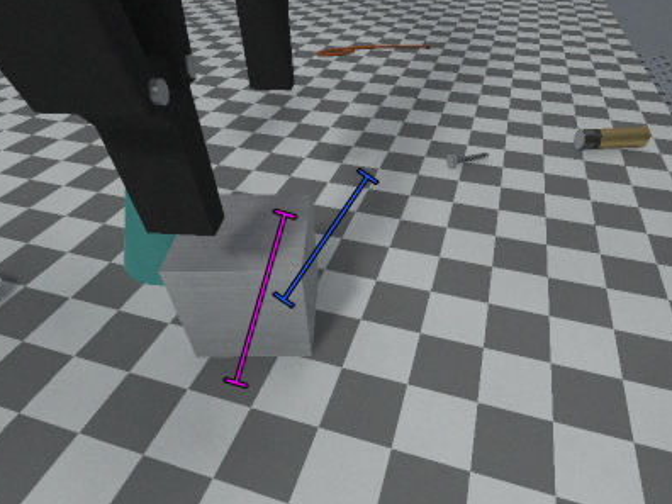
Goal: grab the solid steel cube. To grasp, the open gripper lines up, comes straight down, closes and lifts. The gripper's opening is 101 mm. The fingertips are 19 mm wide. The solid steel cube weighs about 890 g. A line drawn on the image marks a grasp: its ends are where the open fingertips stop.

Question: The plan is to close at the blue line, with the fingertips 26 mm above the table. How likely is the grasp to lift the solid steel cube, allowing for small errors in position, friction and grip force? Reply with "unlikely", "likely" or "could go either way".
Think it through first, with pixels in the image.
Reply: Open fingertips: (283, 299) and (367, 176)
Way in: a finger hits the solid steel cube at (300, 264).
Answer: unlikely
